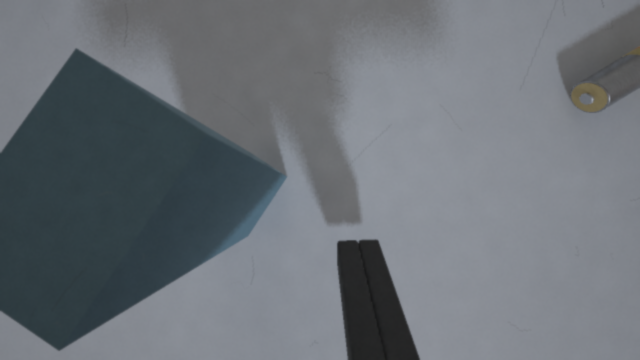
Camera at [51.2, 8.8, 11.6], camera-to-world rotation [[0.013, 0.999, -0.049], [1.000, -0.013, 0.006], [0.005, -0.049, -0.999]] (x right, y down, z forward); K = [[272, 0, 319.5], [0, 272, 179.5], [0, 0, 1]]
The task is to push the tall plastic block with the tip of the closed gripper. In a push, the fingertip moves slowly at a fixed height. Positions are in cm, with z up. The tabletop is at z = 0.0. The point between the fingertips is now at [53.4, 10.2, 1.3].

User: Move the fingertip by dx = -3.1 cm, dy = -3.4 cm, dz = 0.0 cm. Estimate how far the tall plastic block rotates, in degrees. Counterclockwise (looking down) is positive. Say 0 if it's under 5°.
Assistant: 35

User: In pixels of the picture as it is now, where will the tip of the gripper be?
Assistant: [265, 171]
